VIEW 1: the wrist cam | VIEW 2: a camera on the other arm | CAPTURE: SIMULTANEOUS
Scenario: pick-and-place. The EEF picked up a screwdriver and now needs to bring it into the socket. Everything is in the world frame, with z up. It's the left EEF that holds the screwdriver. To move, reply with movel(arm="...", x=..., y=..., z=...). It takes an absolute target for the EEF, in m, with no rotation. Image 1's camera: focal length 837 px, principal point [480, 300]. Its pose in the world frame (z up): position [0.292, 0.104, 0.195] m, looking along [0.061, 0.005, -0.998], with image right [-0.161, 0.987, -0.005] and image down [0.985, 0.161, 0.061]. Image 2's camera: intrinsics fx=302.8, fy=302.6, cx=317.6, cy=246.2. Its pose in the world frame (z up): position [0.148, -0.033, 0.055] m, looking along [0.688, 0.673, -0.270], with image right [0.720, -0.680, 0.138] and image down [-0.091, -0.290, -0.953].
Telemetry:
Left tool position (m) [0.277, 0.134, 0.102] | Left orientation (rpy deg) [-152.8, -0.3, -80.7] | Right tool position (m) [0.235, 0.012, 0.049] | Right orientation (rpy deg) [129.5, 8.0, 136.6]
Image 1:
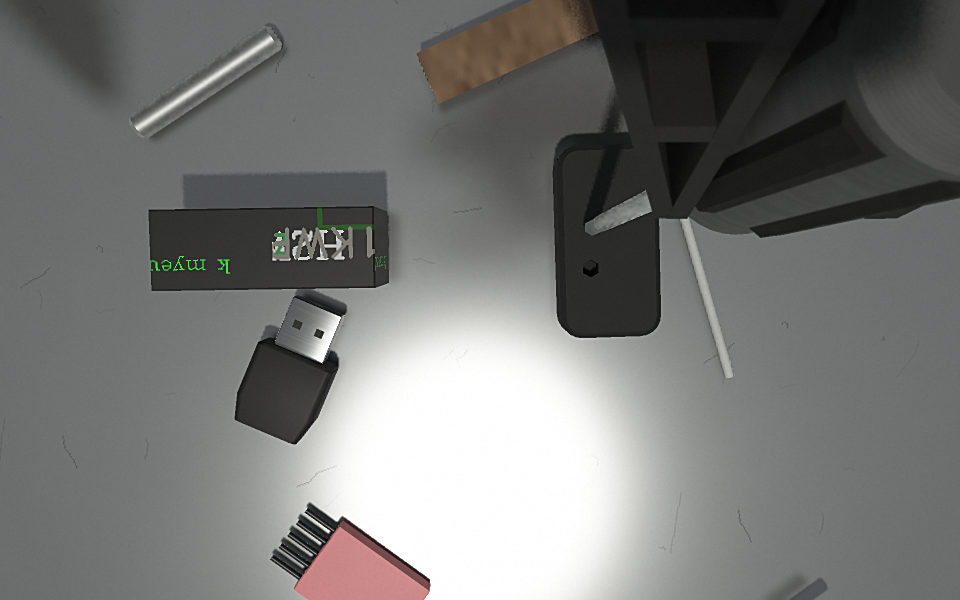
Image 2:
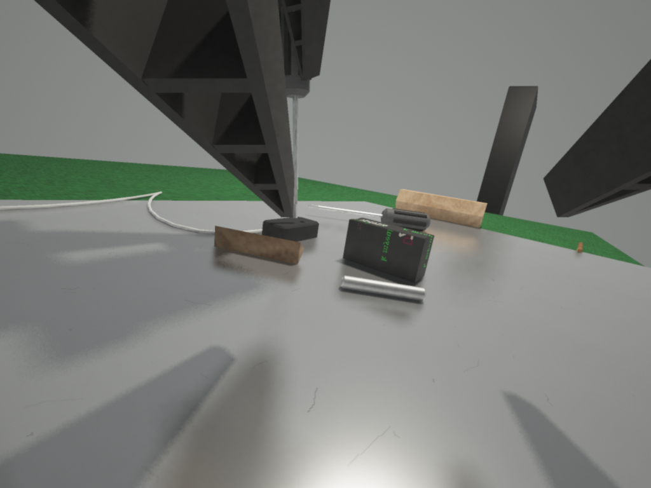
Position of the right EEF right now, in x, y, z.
[0.235, 0.012, 0.049]
